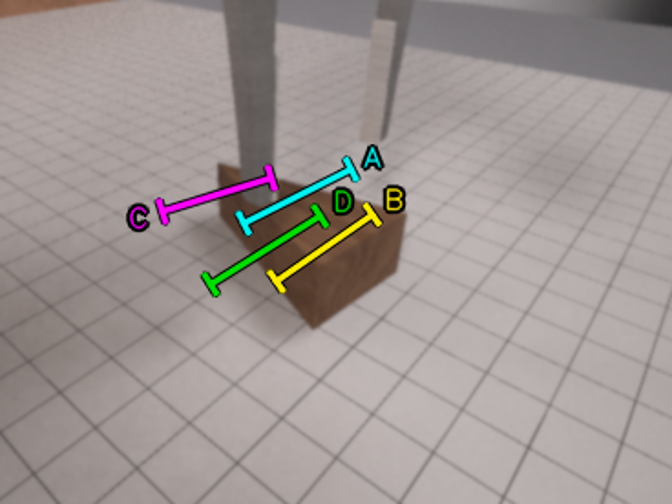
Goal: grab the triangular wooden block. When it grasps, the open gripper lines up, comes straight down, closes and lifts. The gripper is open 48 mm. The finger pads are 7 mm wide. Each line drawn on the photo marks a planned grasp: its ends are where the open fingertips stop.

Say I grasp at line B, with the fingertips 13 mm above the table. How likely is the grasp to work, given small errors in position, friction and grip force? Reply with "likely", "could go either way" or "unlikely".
likely
